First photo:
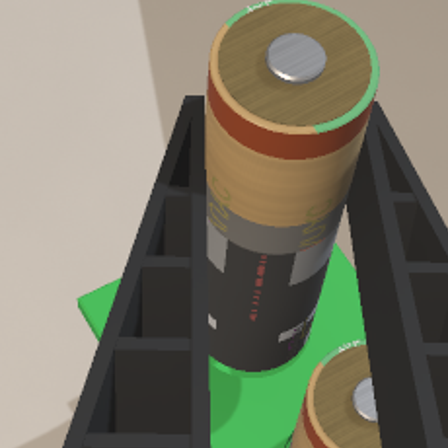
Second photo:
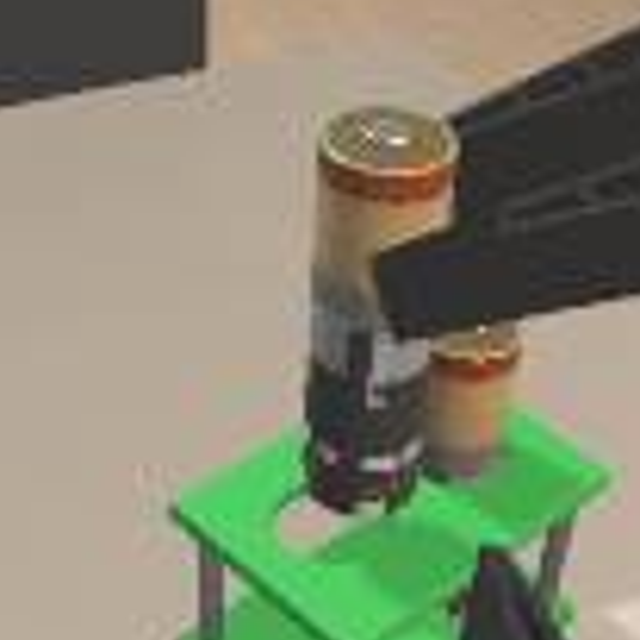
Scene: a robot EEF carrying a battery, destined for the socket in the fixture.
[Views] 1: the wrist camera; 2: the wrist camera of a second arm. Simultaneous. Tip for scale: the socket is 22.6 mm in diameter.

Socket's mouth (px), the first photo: [250, 322]
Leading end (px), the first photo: [251, 317]
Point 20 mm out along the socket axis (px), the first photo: [259, 269]
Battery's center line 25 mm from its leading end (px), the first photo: [263, 246]
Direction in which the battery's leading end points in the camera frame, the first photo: [-0.07, 0.47, 0.88]
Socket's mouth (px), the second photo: [331, 520]
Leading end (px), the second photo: [359, 478]
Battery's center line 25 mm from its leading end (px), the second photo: [368, 369]
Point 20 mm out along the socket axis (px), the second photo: [337, 438]
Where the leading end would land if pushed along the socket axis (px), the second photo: [355, 520]
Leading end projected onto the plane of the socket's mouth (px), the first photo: [247, 343]
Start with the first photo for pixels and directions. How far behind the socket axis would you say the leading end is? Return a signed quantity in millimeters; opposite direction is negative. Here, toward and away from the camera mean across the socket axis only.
-4.4
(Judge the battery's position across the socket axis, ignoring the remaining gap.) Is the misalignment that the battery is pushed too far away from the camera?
No
